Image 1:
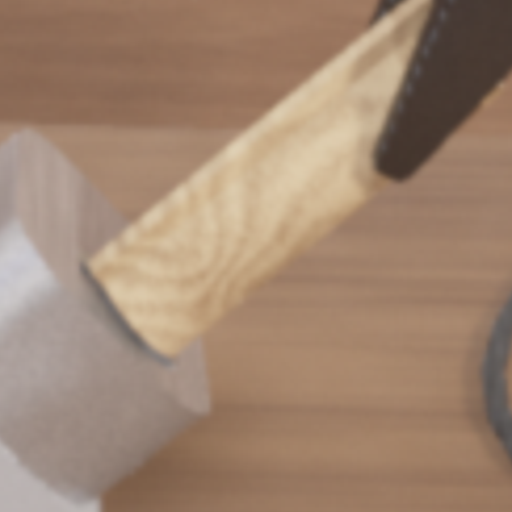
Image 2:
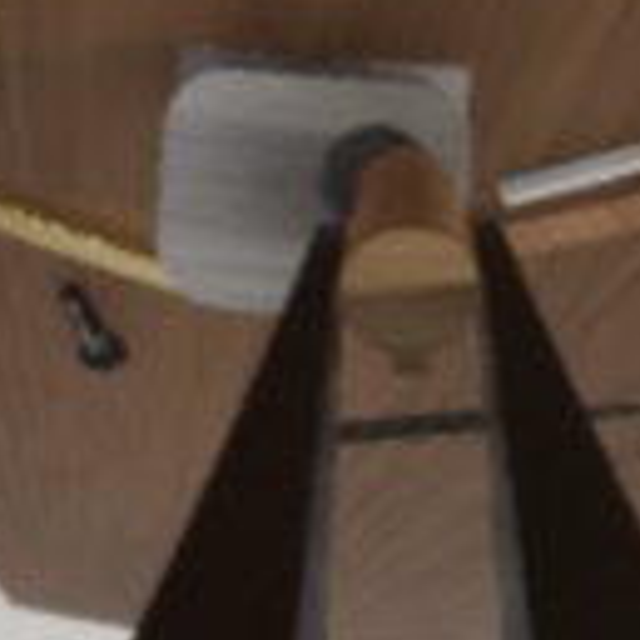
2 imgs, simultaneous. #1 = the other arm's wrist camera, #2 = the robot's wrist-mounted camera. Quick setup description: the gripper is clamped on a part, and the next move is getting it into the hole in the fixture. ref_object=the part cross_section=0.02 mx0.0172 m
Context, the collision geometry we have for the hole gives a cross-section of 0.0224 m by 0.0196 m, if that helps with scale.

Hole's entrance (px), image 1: (136, 316)
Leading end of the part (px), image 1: (139, 314)
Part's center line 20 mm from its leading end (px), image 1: (236, 235)
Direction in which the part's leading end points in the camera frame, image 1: [-0.78, 0.61, 0.16]
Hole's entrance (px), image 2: (375, 178)
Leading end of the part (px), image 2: (408, 194)
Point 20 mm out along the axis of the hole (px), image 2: (378, 200)
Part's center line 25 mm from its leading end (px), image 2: (408, 223)
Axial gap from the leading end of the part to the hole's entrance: 2 mm
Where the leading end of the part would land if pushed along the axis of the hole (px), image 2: (407, 191)
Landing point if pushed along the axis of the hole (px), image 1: (128, 322)
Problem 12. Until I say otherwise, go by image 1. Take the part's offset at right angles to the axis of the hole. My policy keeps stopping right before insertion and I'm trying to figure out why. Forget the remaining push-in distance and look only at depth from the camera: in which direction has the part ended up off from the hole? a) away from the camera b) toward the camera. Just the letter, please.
b
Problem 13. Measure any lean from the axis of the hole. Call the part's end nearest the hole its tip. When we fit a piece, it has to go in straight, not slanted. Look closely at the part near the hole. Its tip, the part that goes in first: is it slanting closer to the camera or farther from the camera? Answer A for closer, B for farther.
A
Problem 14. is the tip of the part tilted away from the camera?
no
